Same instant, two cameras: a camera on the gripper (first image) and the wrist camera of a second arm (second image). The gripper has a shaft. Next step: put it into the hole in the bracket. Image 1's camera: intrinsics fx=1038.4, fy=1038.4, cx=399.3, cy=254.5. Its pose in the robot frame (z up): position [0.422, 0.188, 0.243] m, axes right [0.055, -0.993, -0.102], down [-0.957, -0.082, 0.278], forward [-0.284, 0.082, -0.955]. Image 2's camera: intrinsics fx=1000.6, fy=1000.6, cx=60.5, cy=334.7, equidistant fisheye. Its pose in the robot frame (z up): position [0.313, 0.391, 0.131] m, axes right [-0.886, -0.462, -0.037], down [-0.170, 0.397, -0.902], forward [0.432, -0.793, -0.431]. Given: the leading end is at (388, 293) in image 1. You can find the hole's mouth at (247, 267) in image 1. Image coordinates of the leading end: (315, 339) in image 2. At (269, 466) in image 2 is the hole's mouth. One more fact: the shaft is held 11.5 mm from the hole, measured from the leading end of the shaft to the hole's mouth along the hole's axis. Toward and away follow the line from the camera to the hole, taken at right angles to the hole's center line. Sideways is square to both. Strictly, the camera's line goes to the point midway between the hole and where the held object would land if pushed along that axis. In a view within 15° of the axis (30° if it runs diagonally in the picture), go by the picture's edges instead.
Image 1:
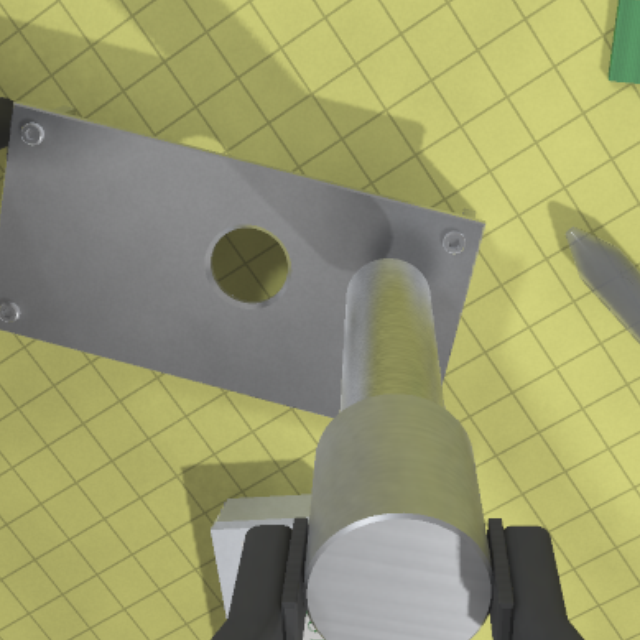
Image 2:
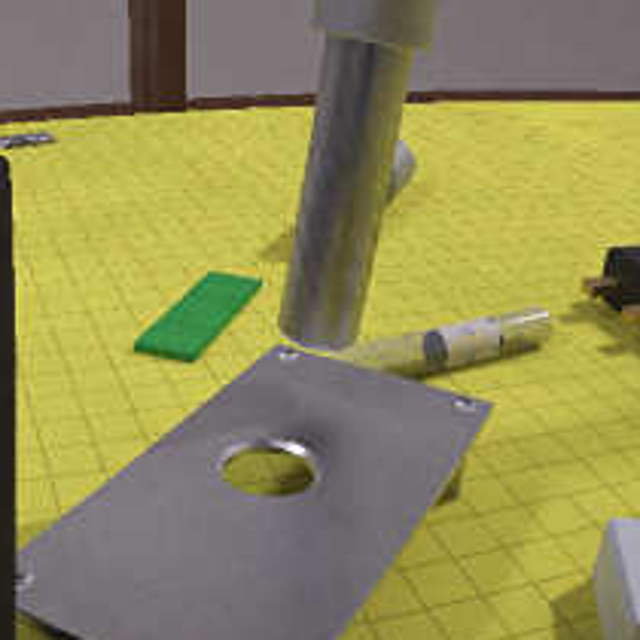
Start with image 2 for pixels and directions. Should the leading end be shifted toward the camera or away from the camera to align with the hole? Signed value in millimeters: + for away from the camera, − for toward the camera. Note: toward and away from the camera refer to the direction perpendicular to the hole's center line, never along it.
-31.6
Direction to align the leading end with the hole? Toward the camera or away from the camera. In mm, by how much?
toward, 31.6 mm
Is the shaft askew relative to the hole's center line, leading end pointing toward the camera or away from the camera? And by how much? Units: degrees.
toward, 6°
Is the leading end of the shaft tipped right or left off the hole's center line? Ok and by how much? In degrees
left, 7°
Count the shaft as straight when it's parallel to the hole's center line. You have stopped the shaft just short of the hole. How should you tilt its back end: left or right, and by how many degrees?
Left, 7°
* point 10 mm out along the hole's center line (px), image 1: (236, 281)
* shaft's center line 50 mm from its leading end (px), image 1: (392, 420)
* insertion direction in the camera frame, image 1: [0.10, -0.28, 0.96]
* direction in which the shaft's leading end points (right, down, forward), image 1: [-0.03, -0.38, 0.93]
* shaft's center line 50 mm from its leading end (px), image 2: (360, 100)
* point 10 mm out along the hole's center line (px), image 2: (273, 420)
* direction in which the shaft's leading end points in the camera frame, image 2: [-0.11, 0.93, 0.36]
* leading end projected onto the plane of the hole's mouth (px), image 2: (310, 388)
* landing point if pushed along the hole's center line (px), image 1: (394, 276)
